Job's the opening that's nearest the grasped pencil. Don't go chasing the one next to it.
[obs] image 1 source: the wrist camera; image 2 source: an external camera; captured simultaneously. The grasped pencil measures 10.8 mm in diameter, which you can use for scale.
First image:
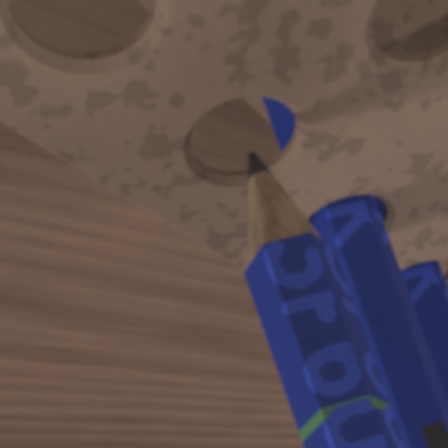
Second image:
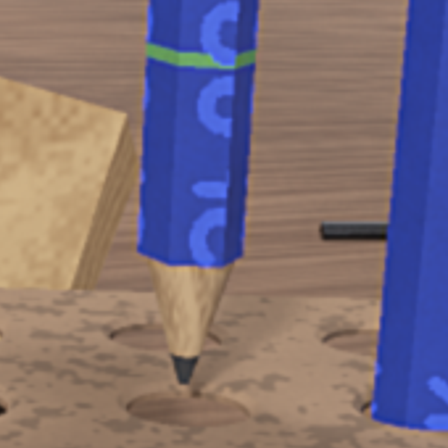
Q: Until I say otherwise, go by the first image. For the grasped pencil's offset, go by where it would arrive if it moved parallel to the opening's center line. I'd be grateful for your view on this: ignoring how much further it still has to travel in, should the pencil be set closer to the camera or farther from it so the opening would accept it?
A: farther
